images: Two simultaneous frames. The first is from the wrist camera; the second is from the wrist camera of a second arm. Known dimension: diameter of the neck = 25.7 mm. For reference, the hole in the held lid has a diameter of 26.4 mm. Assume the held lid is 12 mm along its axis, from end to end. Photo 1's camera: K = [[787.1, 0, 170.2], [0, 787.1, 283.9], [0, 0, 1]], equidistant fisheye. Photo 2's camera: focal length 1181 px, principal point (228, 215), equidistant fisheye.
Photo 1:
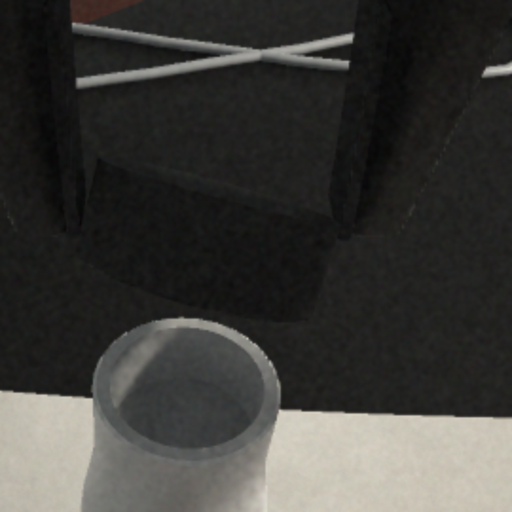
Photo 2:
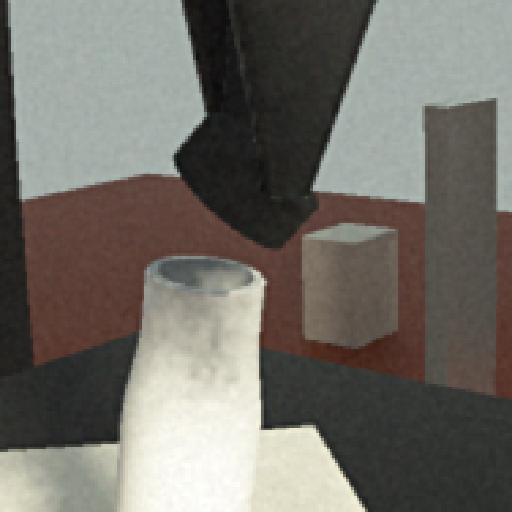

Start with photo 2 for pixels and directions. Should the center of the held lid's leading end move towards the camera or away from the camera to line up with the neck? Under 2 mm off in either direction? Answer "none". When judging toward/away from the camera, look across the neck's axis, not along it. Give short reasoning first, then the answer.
Photo 2: leading end at (228, 200), neck at (206, 273)
Photo 1: leading end at (195, 280), neck at (187, 384)
Let g be the gap along the axis, d the offset away from photo 2's camera, and s the offset to the right in photo 2
s ≈ 3.1 mm
In photo 2 it looks 15.8 mm out along the axis: 0.95 g + 0.3 d = 15.8
In photo 1 it looks -0.4 mm across the axis (right is positive): -0.99 d + 0.16 s = -0.4
Solving: g = 16.3 mm, d = 0.9 mm
Final answer: none

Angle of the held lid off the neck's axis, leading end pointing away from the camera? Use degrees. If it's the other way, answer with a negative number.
5
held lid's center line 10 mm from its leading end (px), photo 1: (217, 201)
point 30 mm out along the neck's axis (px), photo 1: (206, 209)
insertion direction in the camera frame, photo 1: [-0.05, 0.72, 0.69]
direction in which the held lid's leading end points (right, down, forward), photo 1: [-0.26, 0.95, 0.20]
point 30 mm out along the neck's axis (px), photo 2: (220, 136)
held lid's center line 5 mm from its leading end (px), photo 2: (243, 182)
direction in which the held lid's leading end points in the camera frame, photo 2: [-0.63, 0.72, 0.28]
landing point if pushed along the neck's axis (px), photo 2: (220, 273)
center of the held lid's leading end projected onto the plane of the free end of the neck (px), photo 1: (186, 365)

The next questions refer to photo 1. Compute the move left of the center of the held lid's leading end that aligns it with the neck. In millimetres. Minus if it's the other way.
-0.4
